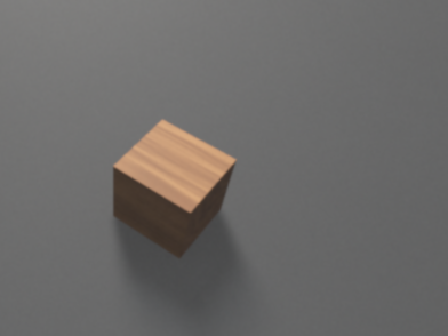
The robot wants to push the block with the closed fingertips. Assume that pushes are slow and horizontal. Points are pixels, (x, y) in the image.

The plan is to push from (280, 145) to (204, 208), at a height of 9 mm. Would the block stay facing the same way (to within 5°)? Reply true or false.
false
